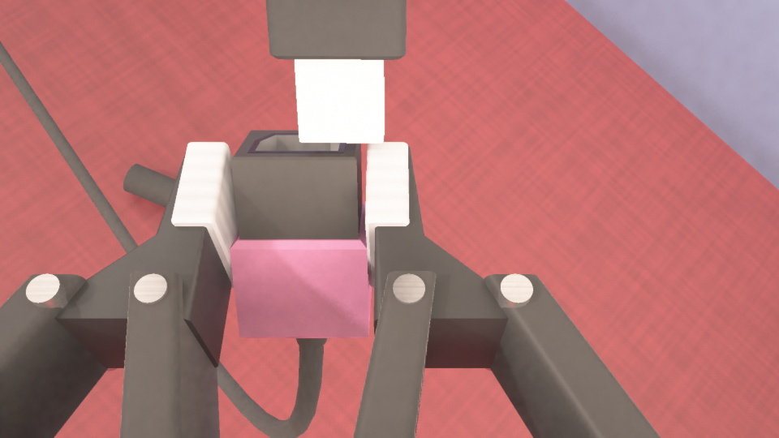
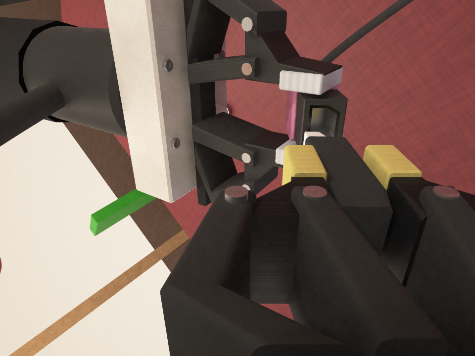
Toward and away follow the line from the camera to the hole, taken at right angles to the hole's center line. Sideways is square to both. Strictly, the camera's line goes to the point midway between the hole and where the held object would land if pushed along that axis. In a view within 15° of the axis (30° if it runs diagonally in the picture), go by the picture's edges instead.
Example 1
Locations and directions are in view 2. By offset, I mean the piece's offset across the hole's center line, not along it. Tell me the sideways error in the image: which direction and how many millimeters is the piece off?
Left, 7 mm

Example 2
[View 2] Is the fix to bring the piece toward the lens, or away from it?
Toward the lens, 5 mm.

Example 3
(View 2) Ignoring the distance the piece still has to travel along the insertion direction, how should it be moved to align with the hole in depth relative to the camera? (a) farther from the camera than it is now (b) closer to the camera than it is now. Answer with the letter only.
b

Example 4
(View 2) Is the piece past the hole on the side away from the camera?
Yes
